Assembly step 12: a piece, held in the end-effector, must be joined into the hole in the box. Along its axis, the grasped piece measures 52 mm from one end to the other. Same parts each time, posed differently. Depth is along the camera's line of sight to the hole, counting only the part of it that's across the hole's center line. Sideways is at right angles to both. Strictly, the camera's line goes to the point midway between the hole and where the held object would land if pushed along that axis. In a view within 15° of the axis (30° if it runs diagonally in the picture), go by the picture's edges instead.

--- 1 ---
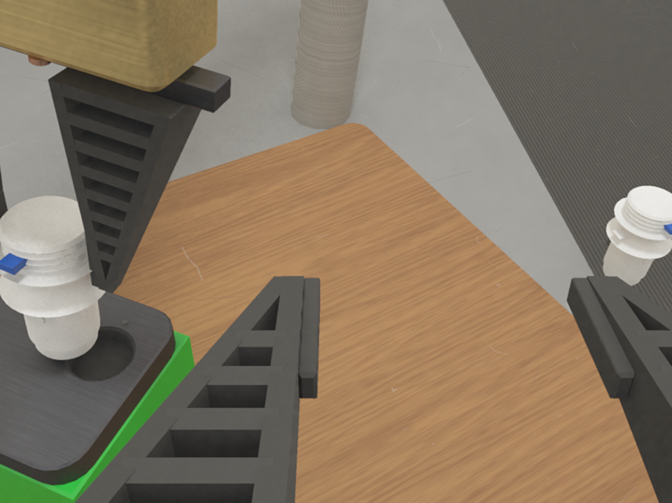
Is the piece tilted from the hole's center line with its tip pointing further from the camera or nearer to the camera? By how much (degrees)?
nearer, 1 degree

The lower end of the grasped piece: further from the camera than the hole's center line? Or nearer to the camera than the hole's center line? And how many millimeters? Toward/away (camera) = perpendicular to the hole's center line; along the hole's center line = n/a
further, 9.5 mm

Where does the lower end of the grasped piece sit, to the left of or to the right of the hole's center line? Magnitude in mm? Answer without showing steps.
left, 8.5 mm

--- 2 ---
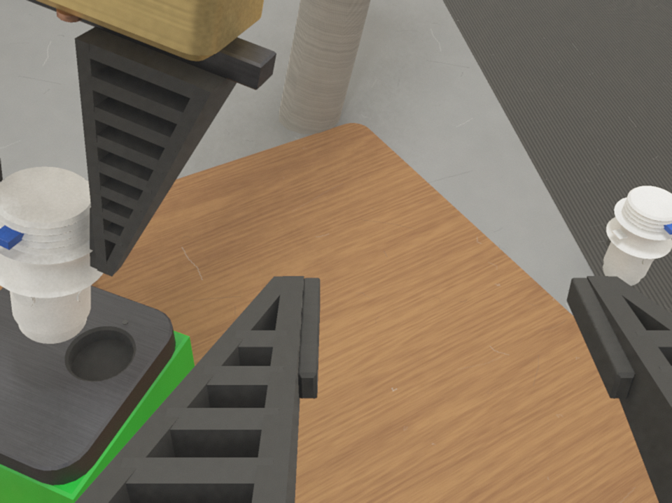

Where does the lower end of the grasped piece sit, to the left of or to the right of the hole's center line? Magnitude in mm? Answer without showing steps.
left, 10.4 mm

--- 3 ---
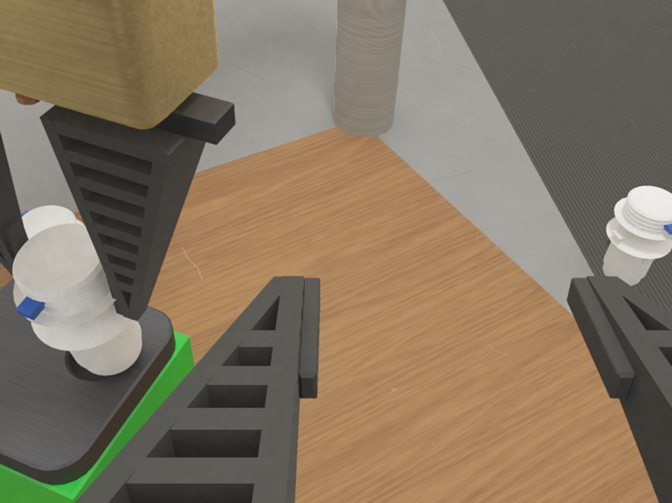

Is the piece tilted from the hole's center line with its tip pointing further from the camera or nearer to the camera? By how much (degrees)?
further, 5 degrees

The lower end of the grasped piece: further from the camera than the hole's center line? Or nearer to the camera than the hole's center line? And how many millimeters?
nearer, 2.3 mm

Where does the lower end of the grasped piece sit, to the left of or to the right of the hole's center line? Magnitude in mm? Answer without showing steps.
right, 3.9 mm

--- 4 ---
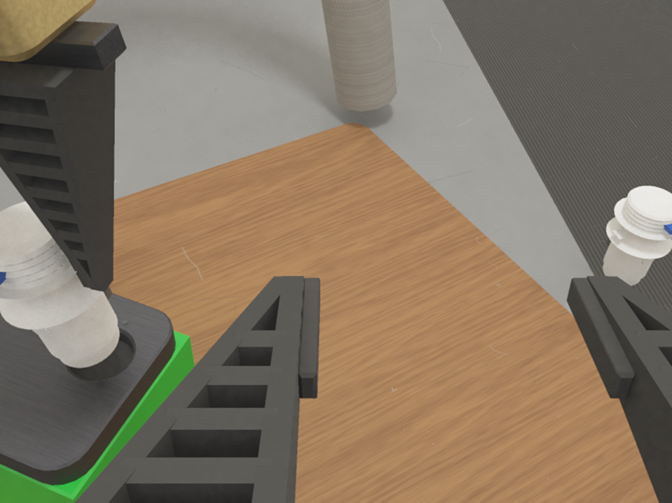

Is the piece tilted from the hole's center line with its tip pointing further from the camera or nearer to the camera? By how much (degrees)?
nearer, 5 degrees

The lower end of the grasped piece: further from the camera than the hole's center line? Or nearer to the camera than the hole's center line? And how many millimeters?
nearer, 2.2 mm

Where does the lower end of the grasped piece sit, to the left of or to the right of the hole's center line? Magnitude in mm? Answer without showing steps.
left, 2.3 mm

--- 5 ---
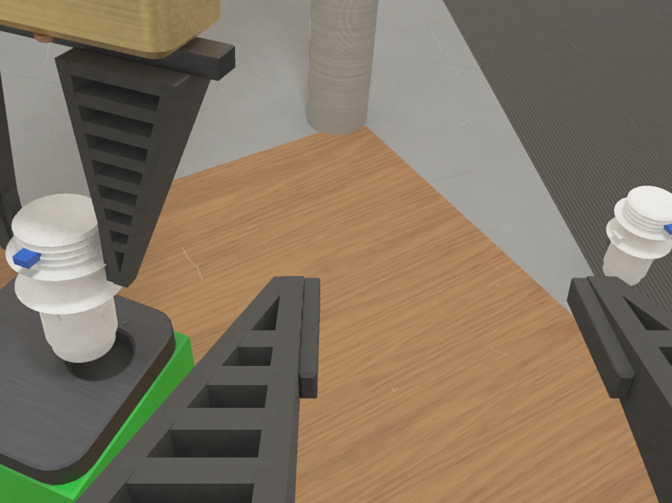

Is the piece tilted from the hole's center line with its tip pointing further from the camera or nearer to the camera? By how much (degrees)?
nearer, 5 degrees

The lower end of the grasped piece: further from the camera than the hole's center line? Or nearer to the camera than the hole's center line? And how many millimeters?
further, 4.0 mm

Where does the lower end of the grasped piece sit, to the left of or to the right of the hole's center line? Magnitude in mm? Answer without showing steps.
left, 3.7 mm
